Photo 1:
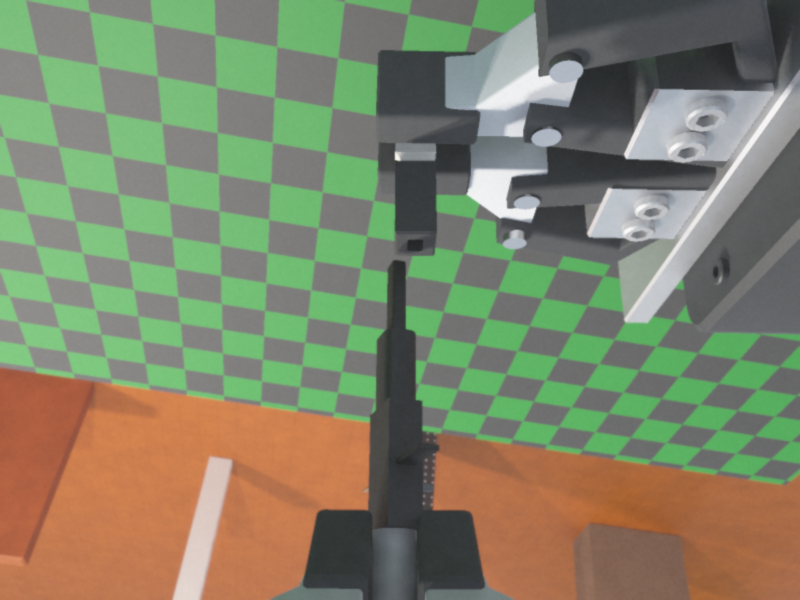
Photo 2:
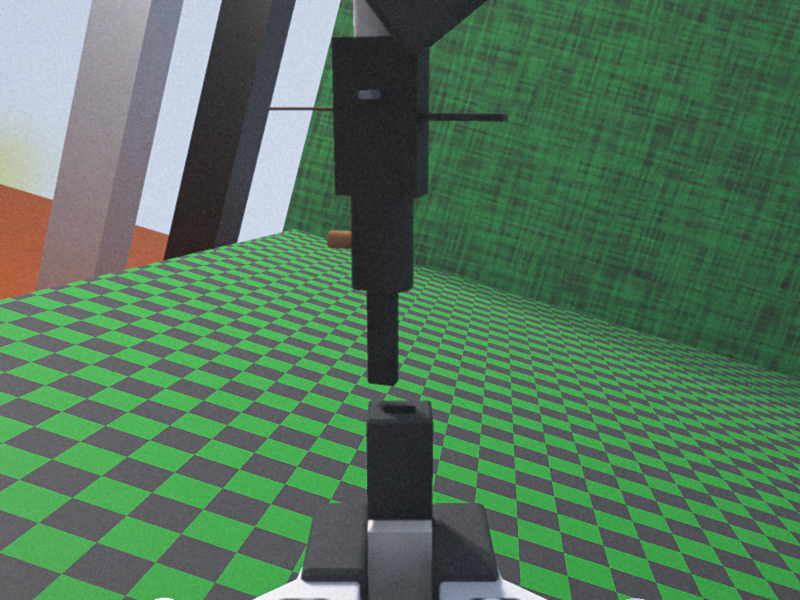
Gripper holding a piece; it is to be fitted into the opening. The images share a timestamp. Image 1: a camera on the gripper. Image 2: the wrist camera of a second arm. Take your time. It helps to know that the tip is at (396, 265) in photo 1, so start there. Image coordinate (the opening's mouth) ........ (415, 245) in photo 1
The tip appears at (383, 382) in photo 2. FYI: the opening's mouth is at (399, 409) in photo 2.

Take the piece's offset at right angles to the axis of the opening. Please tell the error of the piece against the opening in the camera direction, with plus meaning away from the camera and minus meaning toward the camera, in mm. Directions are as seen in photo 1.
+2.1 mm
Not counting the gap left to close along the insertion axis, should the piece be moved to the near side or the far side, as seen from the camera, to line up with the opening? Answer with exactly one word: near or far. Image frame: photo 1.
near
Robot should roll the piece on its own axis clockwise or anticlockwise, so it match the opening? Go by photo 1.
anticlockwise
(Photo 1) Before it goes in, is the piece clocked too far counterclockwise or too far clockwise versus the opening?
clockwise
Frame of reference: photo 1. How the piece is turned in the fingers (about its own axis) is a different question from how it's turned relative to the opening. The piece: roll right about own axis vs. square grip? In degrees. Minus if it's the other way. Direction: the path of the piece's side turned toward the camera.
17
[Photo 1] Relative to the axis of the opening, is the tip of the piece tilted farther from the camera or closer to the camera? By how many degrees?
0°
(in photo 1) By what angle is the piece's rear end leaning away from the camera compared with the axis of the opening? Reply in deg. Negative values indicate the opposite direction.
0
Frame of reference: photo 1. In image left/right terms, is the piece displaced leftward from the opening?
Yes
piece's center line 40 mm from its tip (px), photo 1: (394, 524)
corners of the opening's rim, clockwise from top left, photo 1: (407, 239), (423, 239), (422, 251), (407, 251)
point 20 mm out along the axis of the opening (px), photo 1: (415, 365)
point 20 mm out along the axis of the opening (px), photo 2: (399, 248)
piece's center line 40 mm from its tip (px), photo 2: (381, 45)
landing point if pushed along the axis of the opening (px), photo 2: (383, 400)
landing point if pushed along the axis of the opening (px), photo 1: (396, 251)
